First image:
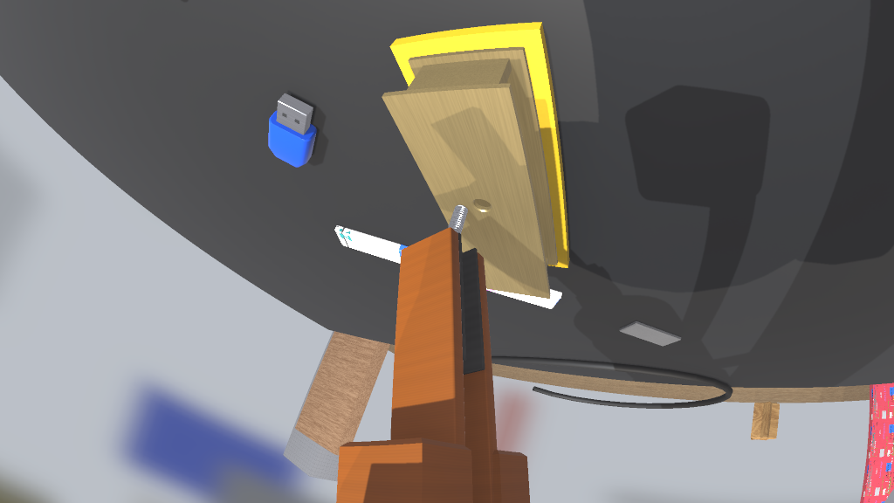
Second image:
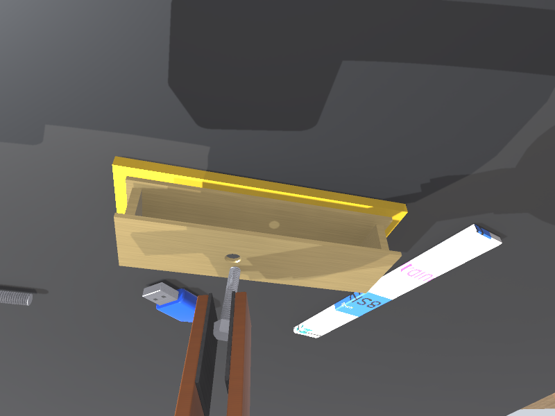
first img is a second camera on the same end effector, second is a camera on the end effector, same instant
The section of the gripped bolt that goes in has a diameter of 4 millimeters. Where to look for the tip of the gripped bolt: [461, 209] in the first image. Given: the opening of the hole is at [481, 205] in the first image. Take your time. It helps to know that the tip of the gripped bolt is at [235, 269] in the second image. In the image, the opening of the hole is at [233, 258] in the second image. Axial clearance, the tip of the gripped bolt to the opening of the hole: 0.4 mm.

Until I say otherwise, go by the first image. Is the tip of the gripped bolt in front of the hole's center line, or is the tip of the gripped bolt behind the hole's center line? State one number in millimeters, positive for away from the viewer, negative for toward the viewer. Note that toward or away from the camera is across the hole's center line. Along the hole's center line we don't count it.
4.7
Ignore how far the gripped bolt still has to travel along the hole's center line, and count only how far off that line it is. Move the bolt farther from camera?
No
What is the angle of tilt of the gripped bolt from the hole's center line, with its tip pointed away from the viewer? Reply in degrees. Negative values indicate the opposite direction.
8
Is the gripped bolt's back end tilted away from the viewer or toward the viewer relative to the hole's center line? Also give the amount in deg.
8° toward
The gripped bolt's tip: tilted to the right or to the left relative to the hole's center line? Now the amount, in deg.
2° left
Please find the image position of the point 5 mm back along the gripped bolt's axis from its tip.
[457, 222]
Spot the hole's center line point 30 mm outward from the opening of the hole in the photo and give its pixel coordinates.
[447, 305]
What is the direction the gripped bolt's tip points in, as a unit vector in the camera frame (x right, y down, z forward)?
[0.26, -0.79, 0.55]
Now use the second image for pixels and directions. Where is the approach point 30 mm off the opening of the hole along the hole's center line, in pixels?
[227, 346]
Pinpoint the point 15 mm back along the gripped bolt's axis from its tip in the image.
[228, 306]
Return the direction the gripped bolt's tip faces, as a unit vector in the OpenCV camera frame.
[0.08, -0.70, 0.71]
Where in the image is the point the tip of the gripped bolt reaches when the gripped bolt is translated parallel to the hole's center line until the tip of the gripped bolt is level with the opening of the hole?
[235, 268]
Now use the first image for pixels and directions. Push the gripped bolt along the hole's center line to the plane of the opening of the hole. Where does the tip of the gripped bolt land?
[461, 208]
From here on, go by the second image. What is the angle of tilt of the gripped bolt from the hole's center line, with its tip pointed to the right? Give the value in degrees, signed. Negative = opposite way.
6
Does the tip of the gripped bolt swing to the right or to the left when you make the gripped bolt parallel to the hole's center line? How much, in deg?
6° left
